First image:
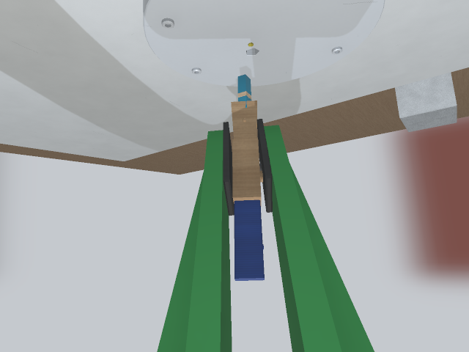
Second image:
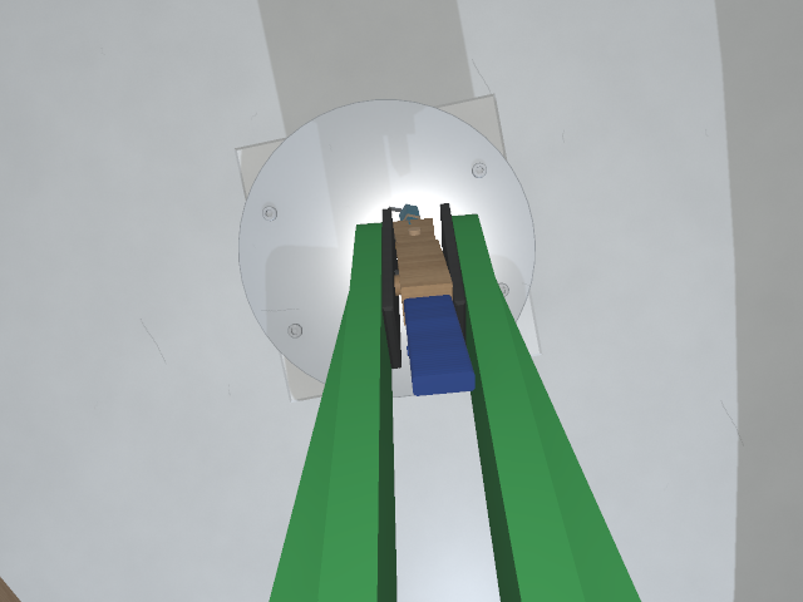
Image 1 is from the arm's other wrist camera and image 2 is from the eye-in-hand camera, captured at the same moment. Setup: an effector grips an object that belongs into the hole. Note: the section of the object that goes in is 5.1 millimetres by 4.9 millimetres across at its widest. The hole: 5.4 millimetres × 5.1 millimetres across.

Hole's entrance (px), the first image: [252, 52]
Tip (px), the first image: [243, 79]
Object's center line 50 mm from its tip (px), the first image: [247, 196]
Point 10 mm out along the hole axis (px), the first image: [254, 76]
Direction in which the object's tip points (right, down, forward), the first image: [-0.01, -0.87, 0.50]
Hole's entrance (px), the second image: [394, 216]
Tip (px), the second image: [409, 212]
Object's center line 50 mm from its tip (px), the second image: [426, 299]
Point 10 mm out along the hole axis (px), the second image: [392, 213]
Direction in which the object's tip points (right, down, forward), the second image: [-0.04, -0.44, 0.90]
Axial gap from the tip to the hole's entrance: 11.0 mm
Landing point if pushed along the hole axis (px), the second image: [409, 216]
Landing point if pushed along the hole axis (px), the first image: [241, 52]
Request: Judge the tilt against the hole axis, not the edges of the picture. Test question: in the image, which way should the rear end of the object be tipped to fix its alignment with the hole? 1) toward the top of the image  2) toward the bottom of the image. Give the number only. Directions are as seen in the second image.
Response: 1
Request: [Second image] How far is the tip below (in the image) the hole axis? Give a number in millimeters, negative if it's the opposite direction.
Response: 0.0
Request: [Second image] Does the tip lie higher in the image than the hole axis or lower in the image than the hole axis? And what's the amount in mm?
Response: 0.0 mm
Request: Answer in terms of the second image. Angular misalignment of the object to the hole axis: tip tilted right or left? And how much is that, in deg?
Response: Left, 4 degrees
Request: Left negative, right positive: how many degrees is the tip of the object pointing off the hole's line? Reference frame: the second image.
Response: -4°
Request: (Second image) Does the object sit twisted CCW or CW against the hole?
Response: It sits twisted 6° CW.
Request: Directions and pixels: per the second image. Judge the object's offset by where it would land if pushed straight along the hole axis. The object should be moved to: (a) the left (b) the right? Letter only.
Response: a
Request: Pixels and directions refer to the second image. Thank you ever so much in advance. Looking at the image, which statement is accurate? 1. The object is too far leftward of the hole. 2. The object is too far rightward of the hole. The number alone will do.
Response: 2
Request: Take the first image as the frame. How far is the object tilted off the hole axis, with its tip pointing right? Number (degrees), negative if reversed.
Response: 1
